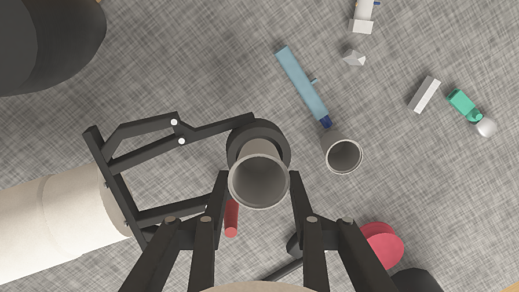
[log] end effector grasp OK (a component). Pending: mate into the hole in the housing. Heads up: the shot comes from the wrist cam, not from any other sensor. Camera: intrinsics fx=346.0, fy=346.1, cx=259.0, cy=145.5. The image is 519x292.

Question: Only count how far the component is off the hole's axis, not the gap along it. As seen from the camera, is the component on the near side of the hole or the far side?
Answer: near
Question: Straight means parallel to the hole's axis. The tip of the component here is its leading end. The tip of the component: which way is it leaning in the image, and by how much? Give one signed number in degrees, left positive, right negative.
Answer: -6.9°
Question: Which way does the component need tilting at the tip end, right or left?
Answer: Left
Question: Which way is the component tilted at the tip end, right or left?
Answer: Right
